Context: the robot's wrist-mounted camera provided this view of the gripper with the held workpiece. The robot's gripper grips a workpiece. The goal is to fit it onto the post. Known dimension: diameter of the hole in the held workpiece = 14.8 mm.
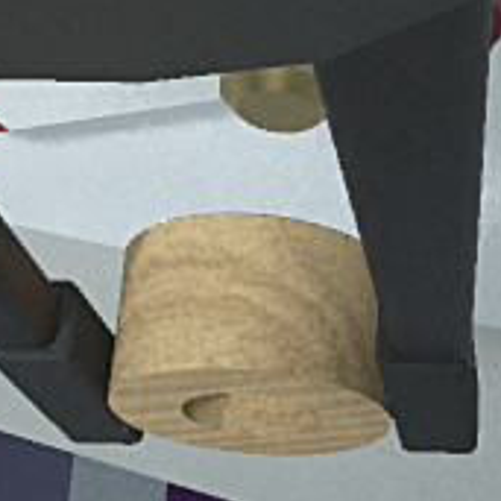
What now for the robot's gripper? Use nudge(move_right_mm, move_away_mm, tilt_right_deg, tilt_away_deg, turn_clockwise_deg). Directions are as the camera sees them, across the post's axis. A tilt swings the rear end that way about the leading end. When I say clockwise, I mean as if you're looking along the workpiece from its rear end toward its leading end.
nudge(0.1, 0.5, 0, 0, 0)
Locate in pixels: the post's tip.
[278, 112]
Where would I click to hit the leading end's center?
[264, 271]
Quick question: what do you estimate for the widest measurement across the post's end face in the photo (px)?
85
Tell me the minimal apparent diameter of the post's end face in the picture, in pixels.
41
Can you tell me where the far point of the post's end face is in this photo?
[276, 132]
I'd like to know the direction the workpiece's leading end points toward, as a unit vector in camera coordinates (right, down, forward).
[0.03, -0.96, 0.27]
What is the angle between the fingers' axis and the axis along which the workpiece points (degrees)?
90
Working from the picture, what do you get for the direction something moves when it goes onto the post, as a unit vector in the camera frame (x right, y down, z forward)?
[0.03, -0.96, 0.27]
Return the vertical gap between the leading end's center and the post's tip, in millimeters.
19.7
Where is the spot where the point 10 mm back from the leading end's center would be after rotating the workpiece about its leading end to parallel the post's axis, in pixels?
[256, 357]
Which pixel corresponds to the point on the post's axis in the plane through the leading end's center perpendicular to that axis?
[264, 273]
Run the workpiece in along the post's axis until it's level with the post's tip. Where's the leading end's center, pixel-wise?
[277, 110]
